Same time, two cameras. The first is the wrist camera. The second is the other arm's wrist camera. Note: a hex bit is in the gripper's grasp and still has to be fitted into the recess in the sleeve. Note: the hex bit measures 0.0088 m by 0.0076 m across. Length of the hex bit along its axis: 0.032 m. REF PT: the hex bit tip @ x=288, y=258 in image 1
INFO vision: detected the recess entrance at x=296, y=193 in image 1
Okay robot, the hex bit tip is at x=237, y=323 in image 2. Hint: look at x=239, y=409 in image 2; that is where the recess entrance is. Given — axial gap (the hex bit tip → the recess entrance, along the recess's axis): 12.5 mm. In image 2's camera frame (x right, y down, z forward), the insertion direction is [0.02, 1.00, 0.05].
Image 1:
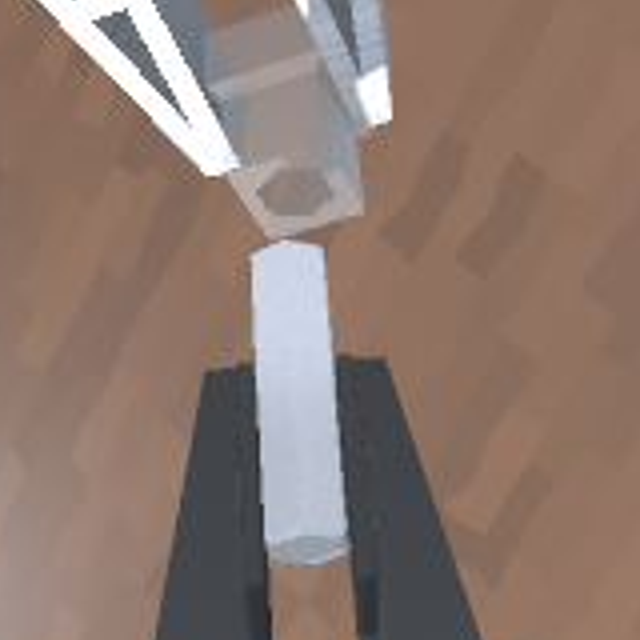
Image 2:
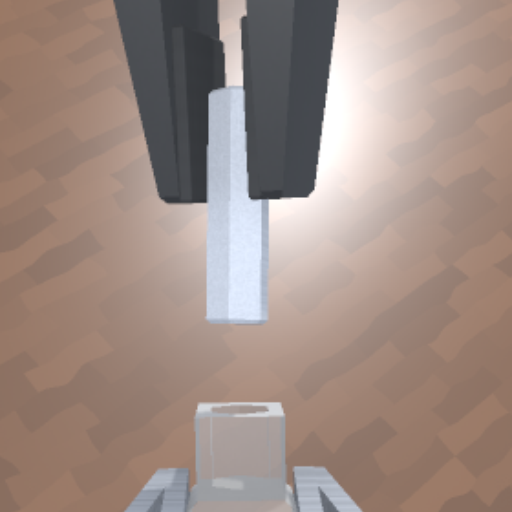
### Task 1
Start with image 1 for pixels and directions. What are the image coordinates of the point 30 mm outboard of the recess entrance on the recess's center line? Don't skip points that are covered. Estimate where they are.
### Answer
x=313, y=421

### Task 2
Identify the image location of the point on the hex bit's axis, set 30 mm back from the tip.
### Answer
x=306, y=530

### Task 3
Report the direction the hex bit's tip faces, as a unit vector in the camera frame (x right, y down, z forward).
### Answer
[-0.06, -0.78, 0.63]

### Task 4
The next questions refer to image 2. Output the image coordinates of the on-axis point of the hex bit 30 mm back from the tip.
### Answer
x=239, y=106

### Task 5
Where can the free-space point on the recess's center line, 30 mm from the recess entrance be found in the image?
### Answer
x=235, y=197

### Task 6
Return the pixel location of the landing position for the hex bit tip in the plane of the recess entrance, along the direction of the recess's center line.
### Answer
x=239, y=414

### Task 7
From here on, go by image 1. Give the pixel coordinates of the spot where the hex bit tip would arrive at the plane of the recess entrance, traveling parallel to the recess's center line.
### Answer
x=282, y=170

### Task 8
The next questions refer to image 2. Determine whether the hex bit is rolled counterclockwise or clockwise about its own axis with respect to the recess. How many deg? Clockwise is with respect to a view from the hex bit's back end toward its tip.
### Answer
Clockwise, 15°

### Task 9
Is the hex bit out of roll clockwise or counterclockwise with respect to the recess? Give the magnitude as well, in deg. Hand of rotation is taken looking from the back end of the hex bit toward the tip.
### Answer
Clockwise, 15°

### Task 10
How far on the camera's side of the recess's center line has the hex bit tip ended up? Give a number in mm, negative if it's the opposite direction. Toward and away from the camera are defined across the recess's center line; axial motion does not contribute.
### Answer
+4.4

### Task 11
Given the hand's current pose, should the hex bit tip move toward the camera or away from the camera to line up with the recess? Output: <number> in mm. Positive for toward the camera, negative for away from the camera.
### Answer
-4.4

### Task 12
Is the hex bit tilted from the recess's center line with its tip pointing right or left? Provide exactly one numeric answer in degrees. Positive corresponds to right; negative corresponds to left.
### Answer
-2

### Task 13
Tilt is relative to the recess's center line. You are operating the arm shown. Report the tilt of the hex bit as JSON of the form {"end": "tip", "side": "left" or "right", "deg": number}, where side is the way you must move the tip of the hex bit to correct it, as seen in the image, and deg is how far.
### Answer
{"end": "tip", "side": "right", "deg": 2}

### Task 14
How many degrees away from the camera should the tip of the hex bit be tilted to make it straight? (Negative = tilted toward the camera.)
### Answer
4°

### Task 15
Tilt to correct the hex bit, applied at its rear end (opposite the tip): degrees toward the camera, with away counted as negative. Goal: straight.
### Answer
4°

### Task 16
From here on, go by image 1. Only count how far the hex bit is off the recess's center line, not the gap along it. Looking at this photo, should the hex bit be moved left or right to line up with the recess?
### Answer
It should be moved right.

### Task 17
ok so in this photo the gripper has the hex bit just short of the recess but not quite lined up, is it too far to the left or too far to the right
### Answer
too far to the left
